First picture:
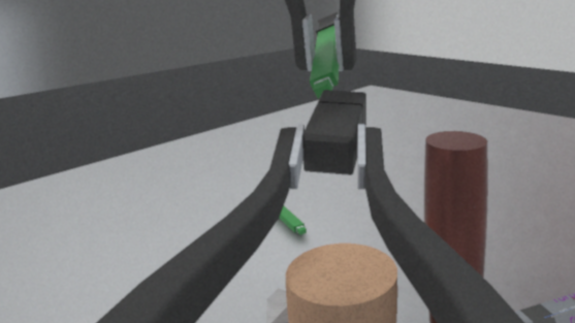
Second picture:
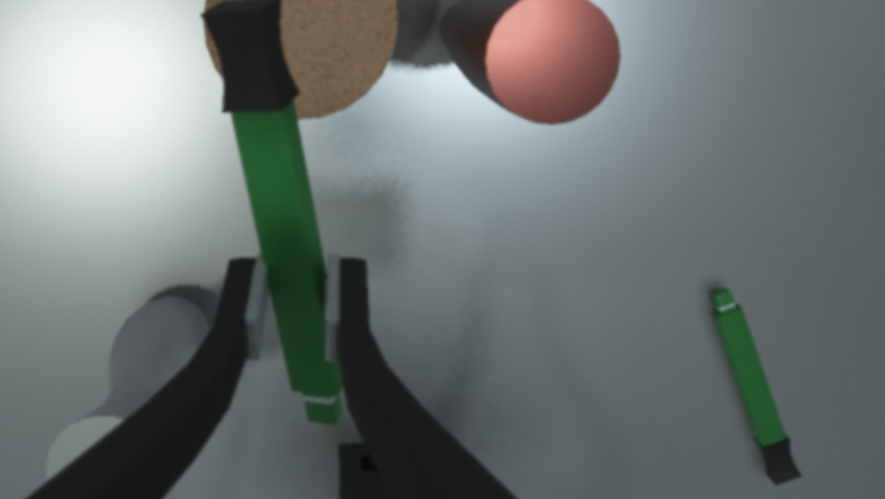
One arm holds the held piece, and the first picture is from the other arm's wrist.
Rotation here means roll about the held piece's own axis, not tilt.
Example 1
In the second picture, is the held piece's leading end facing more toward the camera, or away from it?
away

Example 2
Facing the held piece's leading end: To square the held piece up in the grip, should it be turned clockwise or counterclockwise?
clockwise
